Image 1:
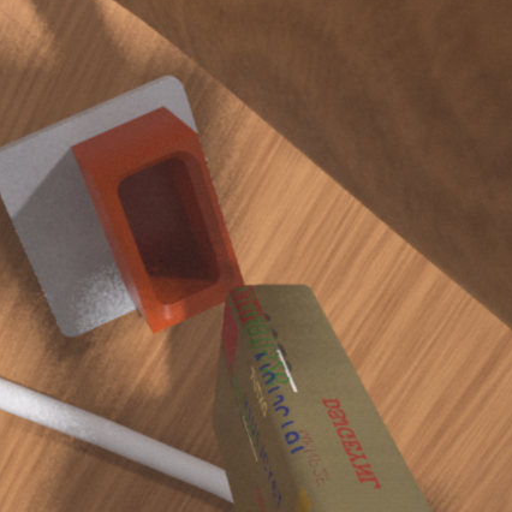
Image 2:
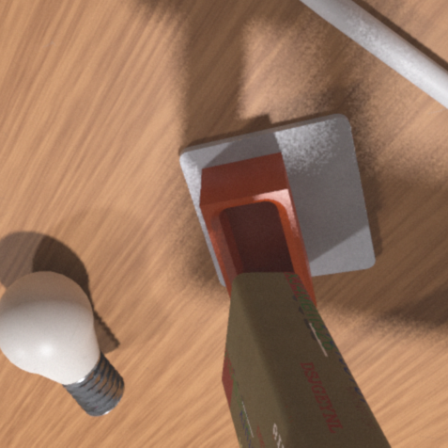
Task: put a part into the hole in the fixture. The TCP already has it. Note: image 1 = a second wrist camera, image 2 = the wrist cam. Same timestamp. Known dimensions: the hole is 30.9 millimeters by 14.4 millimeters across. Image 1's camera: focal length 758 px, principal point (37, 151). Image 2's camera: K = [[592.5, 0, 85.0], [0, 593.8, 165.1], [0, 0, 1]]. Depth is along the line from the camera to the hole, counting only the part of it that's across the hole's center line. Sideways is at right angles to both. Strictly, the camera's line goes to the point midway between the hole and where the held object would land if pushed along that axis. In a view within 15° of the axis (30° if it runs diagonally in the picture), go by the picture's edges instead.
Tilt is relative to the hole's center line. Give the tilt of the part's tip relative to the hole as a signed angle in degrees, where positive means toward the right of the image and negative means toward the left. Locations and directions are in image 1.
+12°
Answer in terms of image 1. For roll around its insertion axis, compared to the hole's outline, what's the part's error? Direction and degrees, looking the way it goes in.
Clockwise 19°
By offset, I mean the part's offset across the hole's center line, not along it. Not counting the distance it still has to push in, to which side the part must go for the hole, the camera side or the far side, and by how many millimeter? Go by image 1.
To the camera side, 7 mm.
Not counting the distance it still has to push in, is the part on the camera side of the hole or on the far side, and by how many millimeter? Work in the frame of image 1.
On the far side, 7 mm.
